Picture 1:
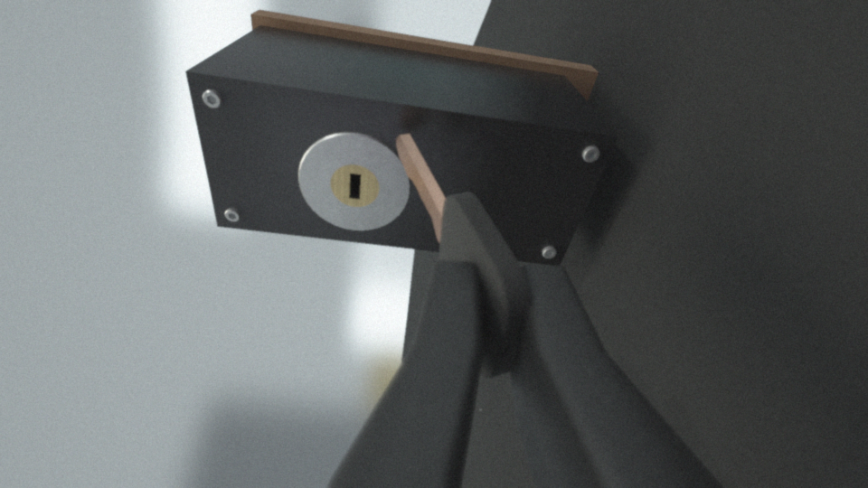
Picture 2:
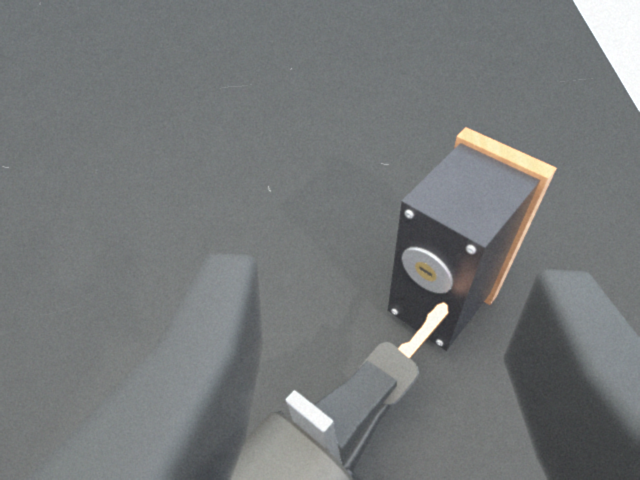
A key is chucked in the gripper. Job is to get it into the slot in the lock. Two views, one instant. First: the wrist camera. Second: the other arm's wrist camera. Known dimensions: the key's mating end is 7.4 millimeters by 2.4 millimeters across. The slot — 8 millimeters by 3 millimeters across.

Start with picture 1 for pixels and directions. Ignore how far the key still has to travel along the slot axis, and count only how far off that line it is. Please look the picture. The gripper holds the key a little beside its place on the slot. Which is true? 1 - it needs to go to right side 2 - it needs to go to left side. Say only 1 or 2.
2
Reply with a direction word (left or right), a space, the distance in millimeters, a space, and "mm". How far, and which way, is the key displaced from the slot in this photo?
right 9.2 mm
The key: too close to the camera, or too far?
Too close
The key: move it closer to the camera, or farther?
Farther
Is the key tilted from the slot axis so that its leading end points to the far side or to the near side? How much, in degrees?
near side, 2.9°
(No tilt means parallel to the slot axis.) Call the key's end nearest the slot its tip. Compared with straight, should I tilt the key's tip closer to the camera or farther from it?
Farther from the camera.
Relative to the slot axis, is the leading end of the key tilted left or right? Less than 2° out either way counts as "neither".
left
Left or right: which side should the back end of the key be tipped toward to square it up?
Left
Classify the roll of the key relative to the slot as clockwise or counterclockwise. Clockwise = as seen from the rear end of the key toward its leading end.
counterclockwise
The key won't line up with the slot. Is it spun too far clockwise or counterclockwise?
It's spun 7.4° too far counterclockwise.
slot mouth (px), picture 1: (355, 186)
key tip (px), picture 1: (401, 141)
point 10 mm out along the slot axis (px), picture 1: (349, 206)
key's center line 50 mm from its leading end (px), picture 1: (482, 298)
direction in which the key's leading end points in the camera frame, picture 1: [-0.32, -0.69, 0.65]
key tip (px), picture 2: (445, 305)
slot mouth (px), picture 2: (425, 271)
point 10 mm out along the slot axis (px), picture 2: (414, 283)
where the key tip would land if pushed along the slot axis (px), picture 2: (449, 300)
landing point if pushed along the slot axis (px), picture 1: (402, 135)
